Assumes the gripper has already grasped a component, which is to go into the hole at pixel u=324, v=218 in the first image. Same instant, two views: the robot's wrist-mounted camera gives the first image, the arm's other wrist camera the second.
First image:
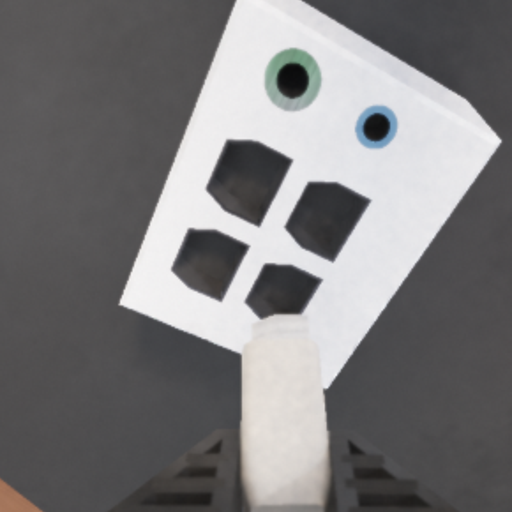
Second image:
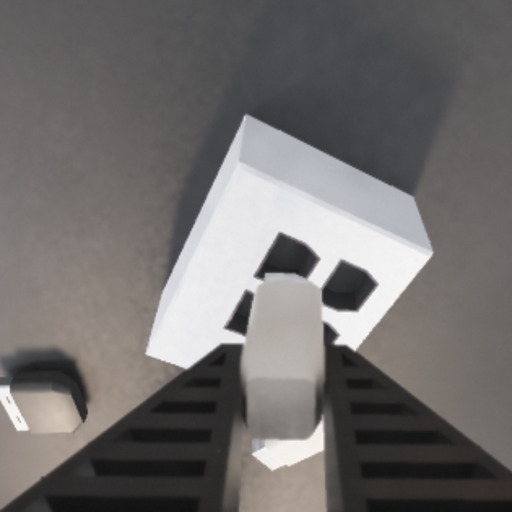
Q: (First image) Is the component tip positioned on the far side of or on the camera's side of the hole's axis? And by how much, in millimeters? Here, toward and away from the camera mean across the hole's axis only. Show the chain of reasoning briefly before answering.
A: The first image: tip at [279, 339], hole at [324, 218]
The second image: tip at [289, 299], hole at [255, 317]
Let g be the gap along the axis, d the offset away from the first image's camera, and s the offset to the right in the first image
s ≈ -11.9 mm
In the first image it looks 26.2 mm out along the axis: 0.39 g + 0.91 d + 0.09 s = 26.2
In the second image it looks -5.6 mm out along the axis: 0.64 g - 0.76 d + 0.1 s = -5.6
Solving: g = 19.0 mm, d = 21.8 mm
=> far side, 21.8 mm
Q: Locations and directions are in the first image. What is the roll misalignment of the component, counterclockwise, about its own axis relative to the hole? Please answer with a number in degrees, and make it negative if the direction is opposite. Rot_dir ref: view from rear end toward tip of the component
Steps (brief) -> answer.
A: Across its tip, its midline runs from [252, 339] to [306, 338]
Matched to the hole, that would run from [254, 330] to [303, 347]
So it's rolled about 27° counterclockwise
=> 27
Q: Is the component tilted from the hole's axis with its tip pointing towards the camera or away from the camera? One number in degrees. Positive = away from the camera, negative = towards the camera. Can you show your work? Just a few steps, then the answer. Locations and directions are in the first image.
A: Tip at [279, 339]
30 mm back along its center line: [283, 440]
If it were straight, that would be at [277, 421]
The difference has a component of 21.3 px away from the camera
At about 3.59 px/mm, that's 21.3 / 3.59 = 5.9 mm
Its rear end leans asin(5.9 / 30) = 11° that way, so its tip points towards the camera
=> -11
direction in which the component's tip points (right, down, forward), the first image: [-0.03, -0.78, 0.63]
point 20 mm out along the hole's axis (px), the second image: [252, 360]
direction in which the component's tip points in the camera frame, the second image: [0.05, -0.47, 0.88]
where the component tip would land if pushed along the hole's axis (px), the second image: [289, 261]
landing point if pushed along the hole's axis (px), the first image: [280, 299]
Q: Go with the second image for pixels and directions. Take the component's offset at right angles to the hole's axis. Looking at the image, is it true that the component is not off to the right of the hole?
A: No
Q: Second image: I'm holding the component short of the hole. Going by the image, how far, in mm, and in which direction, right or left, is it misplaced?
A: 9.9 mm, right
